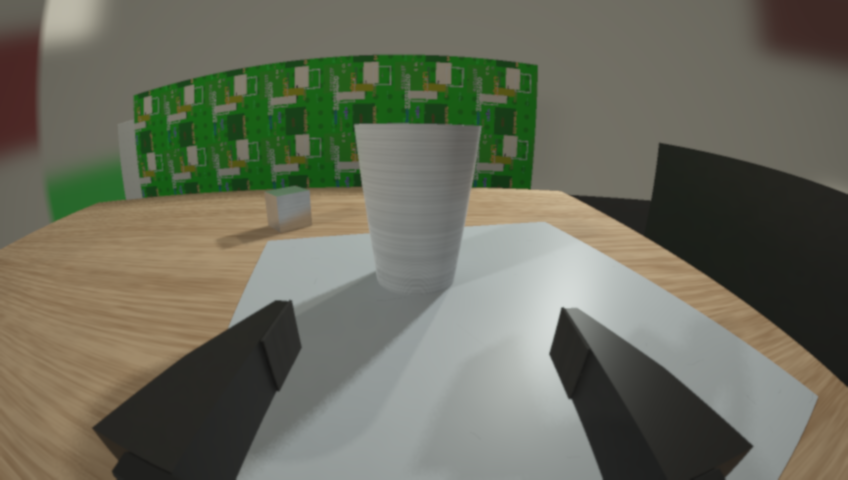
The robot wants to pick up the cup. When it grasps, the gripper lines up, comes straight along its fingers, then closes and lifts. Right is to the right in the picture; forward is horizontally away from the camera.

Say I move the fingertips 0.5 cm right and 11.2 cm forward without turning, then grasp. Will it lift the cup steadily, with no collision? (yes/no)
no
